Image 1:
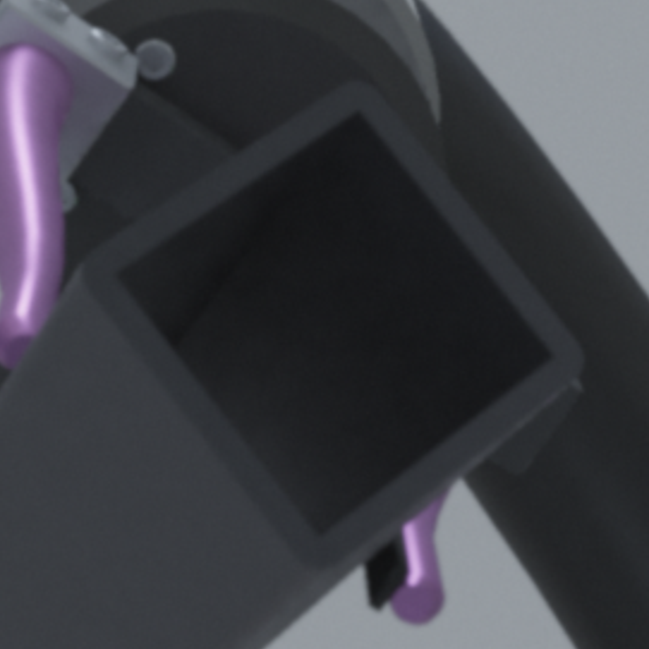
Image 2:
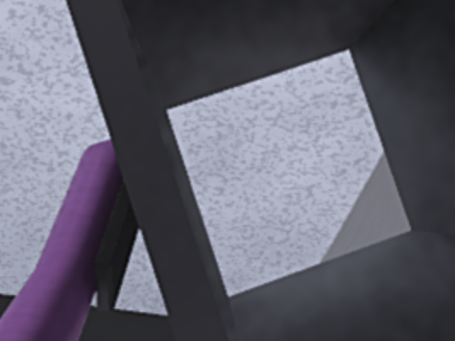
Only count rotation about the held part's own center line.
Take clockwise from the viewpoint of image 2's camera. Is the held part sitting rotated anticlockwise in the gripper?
Yes
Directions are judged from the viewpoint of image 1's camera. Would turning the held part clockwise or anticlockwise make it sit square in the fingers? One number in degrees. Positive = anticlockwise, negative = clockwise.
+23
